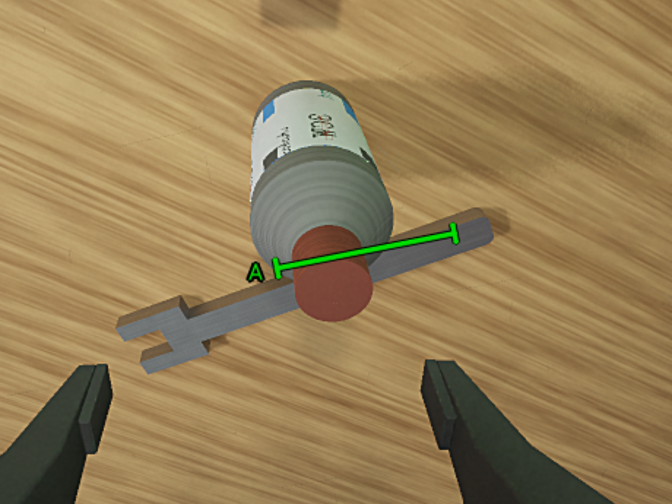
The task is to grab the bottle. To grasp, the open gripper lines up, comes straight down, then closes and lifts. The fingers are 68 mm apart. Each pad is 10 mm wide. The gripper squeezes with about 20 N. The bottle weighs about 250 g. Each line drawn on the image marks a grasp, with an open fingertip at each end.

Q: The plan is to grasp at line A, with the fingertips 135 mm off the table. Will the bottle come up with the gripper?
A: Yes
